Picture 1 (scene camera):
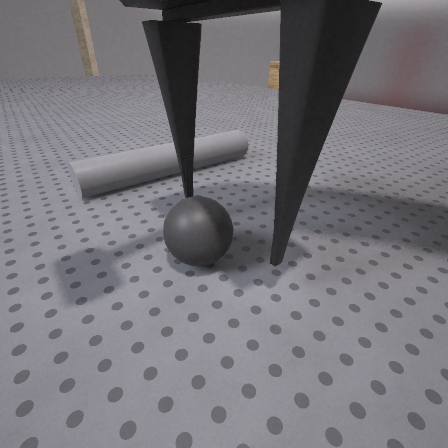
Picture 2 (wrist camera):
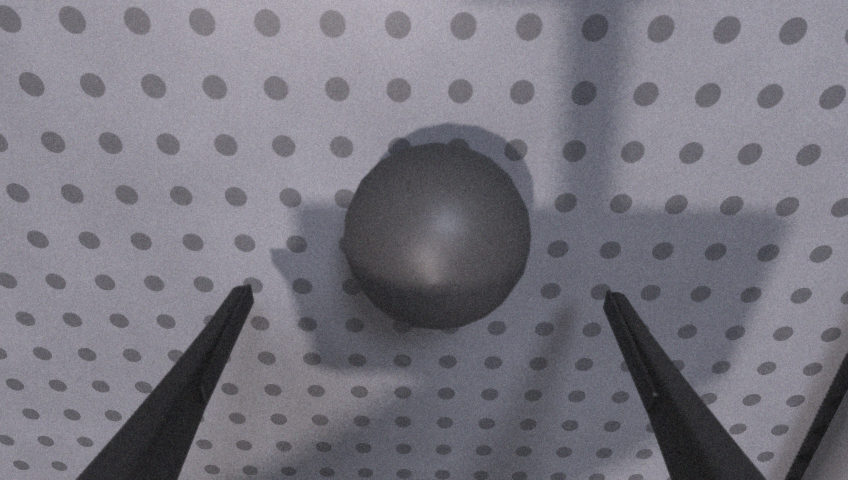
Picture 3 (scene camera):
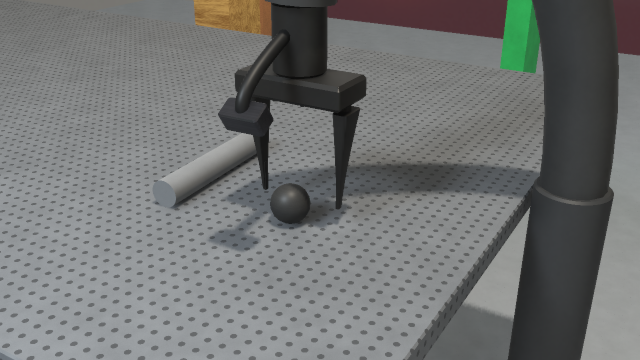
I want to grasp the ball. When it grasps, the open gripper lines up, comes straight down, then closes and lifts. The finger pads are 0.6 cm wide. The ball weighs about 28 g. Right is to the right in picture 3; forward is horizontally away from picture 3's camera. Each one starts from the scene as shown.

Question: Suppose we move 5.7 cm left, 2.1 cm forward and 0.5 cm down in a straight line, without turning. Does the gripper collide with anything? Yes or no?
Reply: Yes

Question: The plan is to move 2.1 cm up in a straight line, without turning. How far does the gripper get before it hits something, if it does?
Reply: All the way

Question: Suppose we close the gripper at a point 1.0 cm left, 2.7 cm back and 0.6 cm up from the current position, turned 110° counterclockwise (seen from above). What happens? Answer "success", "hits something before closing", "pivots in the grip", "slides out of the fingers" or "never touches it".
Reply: success

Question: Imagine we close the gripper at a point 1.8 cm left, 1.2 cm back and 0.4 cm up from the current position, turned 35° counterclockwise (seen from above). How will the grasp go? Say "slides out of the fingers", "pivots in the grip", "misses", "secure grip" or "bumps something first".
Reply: secure grip

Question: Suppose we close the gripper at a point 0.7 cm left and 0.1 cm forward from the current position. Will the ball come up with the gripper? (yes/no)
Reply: no

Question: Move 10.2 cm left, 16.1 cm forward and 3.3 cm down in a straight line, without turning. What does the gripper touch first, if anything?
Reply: The rod

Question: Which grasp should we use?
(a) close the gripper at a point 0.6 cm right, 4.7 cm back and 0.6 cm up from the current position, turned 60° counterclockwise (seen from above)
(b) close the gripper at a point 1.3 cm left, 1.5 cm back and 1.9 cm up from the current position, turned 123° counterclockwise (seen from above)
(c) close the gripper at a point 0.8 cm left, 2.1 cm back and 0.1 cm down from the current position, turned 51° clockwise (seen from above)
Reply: (c)

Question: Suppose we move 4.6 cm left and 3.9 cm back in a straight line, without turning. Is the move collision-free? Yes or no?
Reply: Yes

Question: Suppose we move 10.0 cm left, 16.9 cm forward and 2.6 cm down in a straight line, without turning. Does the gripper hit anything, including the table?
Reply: Yes
